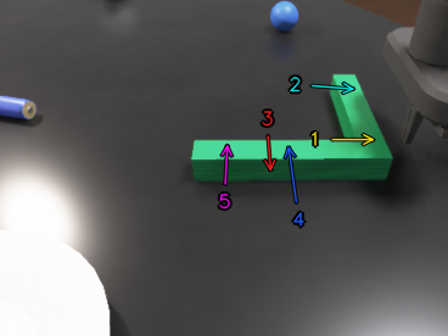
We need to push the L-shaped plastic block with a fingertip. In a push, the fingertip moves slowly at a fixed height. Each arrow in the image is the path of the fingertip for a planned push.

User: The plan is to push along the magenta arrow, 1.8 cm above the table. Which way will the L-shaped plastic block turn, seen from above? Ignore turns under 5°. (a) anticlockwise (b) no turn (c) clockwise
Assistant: c
